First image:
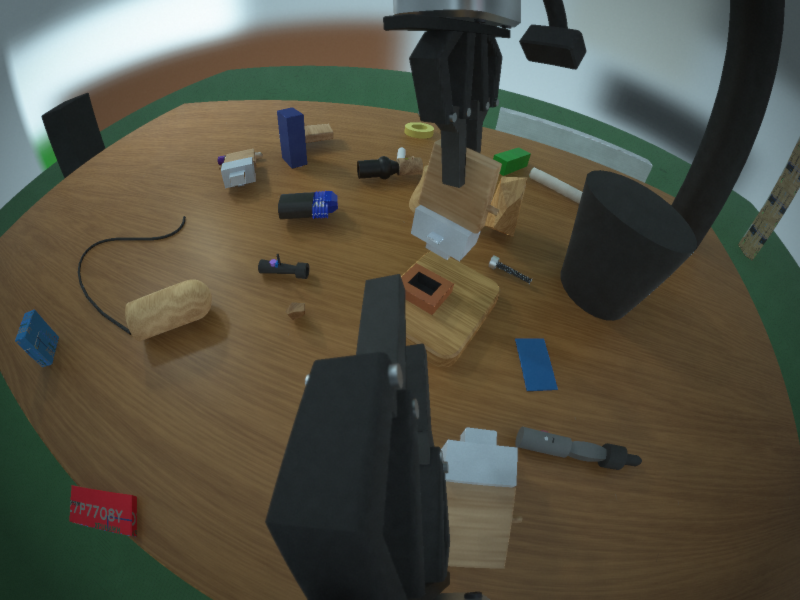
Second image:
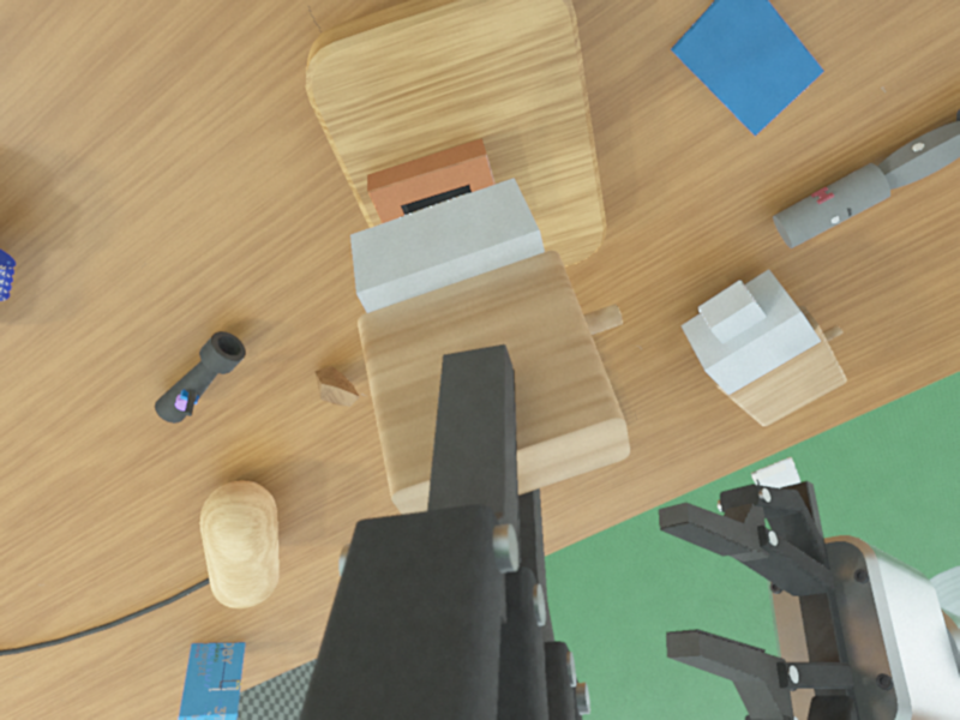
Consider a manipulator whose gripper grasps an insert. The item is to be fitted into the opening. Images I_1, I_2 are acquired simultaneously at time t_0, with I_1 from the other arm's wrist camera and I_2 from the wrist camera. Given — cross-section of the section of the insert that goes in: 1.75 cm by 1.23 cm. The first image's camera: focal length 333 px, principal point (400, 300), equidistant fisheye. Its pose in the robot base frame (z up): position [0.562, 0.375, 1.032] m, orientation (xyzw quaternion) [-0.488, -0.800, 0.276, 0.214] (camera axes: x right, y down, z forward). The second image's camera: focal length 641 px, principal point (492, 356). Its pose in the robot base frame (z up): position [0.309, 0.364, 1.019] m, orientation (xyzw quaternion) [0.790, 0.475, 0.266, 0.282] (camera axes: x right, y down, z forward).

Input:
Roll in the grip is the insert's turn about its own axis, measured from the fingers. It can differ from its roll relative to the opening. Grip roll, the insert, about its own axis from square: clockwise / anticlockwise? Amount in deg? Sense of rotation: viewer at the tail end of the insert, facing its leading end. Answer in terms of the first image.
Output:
0°
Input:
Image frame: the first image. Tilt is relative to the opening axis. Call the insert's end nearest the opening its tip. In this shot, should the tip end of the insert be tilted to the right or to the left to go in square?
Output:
It should be tilted to the right.
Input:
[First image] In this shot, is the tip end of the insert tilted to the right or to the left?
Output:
It's tilted to the left.
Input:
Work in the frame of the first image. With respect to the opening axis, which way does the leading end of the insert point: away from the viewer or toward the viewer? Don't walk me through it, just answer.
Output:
away
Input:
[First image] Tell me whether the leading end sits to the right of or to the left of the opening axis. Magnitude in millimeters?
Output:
right, 6.4 mm
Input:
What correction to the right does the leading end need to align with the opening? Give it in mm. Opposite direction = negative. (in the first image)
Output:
-6.4
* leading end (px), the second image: (441, 225)
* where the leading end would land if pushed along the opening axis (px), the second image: (432, 175)
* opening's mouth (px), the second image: (442, 216)
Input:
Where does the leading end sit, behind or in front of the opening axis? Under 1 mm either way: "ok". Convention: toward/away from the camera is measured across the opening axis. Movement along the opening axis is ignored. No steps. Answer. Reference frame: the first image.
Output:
behind
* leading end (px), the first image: (440, 249)
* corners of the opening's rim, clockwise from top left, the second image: (400, 205), (469, 183), (483, 227), (417, 247)
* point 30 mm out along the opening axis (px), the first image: (430, 251)
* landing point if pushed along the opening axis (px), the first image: (435, 274)
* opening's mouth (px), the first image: (424, 283)
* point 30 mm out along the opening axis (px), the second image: (454, 282)
